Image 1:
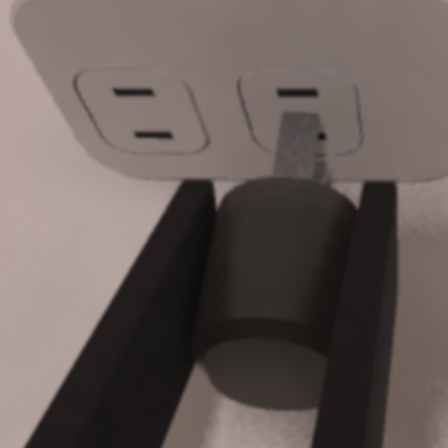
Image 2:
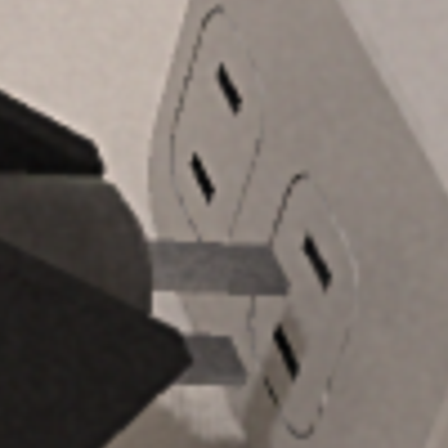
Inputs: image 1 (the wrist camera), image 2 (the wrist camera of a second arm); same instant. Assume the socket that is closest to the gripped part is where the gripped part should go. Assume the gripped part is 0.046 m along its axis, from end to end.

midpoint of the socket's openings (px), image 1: (302, 115)
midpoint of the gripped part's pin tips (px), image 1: (305, 139)
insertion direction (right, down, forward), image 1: [0.05, -0.88, 0.47]
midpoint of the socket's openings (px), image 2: (301, 307)
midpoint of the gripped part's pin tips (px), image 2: (259, 316)
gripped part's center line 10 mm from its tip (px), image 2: (172, 313)
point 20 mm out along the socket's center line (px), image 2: (122, 316)
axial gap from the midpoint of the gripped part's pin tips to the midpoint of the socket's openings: 5 mm
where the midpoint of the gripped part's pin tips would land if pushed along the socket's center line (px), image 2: (304, 314)
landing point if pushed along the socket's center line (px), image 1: (308, 115)
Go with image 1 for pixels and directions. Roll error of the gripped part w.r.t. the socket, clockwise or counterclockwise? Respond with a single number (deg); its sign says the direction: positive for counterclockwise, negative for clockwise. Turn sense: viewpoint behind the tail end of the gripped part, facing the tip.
0
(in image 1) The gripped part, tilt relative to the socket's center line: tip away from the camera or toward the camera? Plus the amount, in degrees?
6° away
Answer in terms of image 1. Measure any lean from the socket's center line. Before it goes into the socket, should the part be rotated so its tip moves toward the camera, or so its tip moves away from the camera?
It should be rotated so its tip moves toward the camera.
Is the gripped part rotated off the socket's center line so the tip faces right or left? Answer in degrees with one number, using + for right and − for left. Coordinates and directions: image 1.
1
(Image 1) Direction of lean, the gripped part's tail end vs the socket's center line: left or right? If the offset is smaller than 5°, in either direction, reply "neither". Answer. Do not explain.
neither
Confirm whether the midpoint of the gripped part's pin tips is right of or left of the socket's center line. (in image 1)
right
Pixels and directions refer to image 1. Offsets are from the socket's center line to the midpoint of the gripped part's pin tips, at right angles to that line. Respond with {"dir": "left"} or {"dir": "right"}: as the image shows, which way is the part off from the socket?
{"dir": "right"}
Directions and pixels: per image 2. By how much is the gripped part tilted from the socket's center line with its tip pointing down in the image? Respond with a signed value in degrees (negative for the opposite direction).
5
